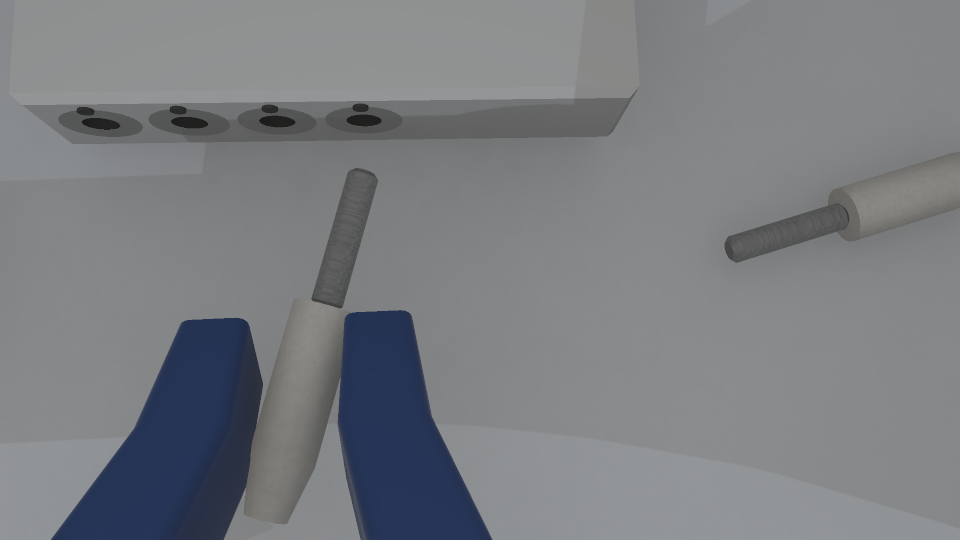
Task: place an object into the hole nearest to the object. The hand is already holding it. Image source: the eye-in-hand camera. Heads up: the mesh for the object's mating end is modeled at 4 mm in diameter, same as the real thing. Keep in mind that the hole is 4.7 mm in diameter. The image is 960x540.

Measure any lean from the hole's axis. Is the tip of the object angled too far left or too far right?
Too far right
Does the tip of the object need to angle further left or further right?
Further left
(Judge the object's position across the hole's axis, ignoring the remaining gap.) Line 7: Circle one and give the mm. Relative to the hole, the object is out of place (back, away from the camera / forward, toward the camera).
Forward, toward the camera, 3.2 mm
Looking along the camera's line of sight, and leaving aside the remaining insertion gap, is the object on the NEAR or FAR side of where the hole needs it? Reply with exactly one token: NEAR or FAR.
NEAR
